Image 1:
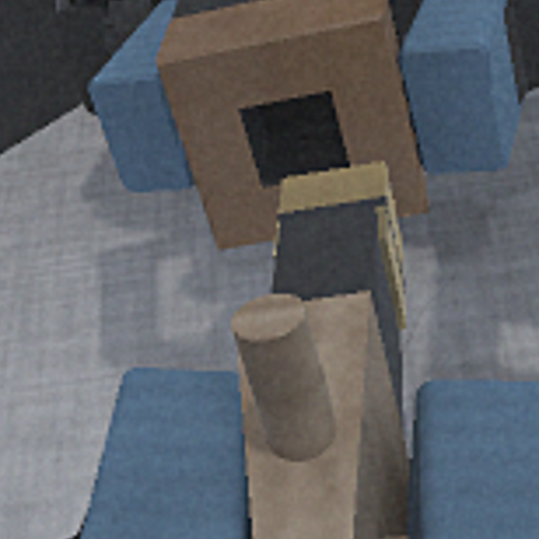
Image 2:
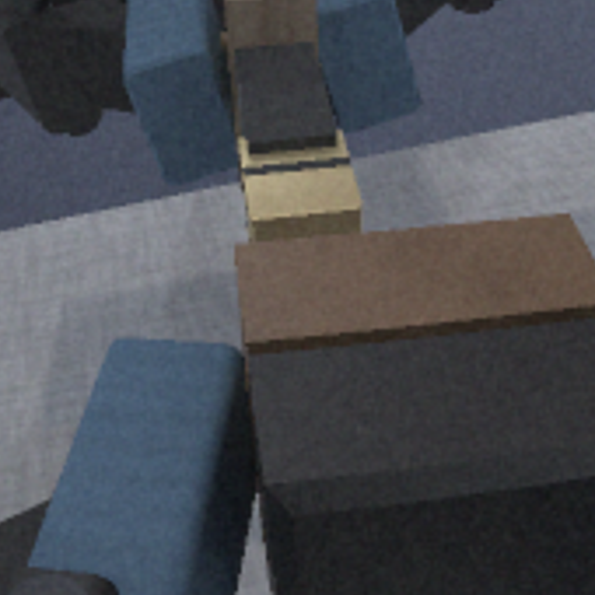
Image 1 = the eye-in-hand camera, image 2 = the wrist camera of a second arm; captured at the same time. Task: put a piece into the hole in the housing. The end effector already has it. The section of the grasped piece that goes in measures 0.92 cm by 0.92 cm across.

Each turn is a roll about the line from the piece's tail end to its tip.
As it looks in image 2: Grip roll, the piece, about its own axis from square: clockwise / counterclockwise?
clockwise
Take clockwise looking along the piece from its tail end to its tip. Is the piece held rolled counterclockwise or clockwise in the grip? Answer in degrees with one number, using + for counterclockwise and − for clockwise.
13
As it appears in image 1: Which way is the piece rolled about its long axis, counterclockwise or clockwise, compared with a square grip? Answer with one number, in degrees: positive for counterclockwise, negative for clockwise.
13
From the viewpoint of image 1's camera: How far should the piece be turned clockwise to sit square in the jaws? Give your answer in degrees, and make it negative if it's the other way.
13
